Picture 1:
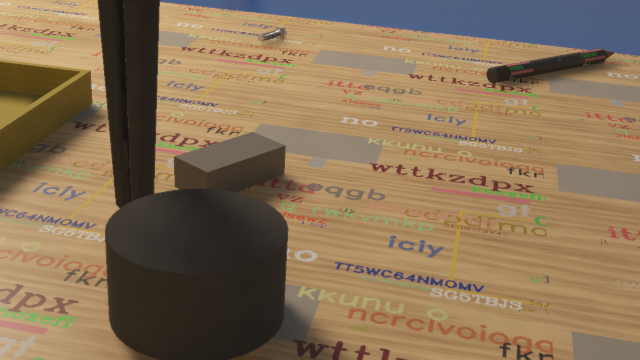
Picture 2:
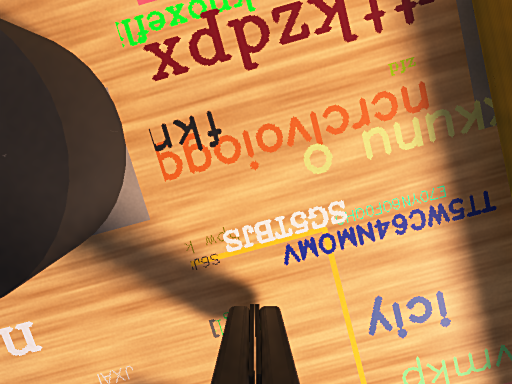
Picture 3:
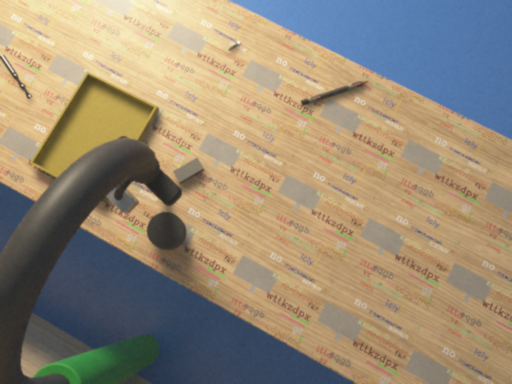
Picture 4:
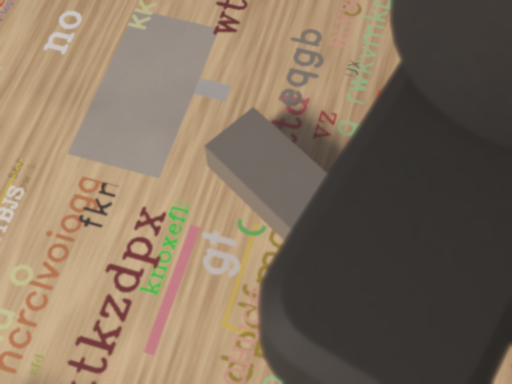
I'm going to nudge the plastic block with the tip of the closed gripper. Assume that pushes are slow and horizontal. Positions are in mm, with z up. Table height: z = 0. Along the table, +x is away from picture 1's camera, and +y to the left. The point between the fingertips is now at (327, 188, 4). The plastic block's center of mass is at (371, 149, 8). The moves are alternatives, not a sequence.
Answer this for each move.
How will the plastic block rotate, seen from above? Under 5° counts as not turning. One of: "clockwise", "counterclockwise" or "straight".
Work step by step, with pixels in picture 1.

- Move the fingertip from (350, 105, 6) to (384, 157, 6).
Center of mass: (231, 165)
Path: (319, 193) to (218, 159)
Looking along the push, its line passes 6 mm right of the center of mass.
Pushing on the right turns it counterclockwise.
Answer: counterclockwise

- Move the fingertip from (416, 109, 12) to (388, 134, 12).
Center of mass: (231, 165)
Path: (313, 130) to (263, 147)
The line of the push goes through the center of mass.
That leaves almost no lever to turn it.
Answer: straight

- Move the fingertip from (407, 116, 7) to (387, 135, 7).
Center of mass: (231, 165)
Path: (298, 144) to (261, 157)
The line of the push goes through the center of mass.
That leaves almost no lever to turn it.
Answer: straight

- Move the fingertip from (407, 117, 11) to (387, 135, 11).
Center of mass: (231, 165)
Path: (298, 137) to (261, 149)
The line of the push goes through the center of mass.
That leaves almost no lever to turn it.
Answer: straight

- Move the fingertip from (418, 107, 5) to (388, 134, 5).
Center of mass: (231, 165)
Path: (316, 142) to (264, 160)
The line of the push goes through the center of mass.
That leaves almost no lever to turn it.
Answer: straight

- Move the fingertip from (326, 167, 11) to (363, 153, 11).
Center of mass: (231, 165)
Path: (182, 199) to (222, 167)
The line of the push goes through the center of mass.
That leaves almost no lever to turn it.
Answer: straight
